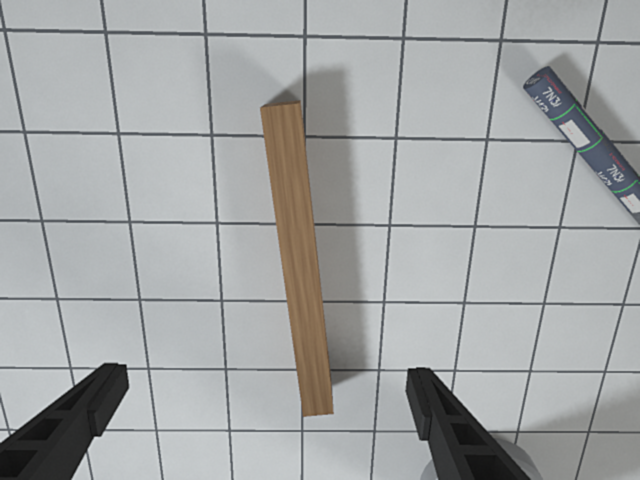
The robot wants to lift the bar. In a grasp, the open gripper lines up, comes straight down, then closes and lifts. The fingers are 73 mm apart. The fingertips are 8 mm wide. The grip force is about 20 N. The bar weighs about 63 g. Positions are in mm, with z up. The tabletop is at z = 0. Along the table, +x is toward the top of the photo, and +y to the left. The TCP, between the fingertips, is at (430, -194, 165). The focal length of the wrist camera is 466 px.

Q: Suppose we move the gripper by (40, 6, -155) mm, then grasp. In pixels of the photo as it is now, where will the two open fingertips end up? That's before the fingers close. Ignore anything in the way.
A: (212, 138) and (346, 141)

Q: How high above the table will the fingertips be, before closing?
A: 10 mm

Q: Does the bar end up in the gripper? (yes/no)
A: yes
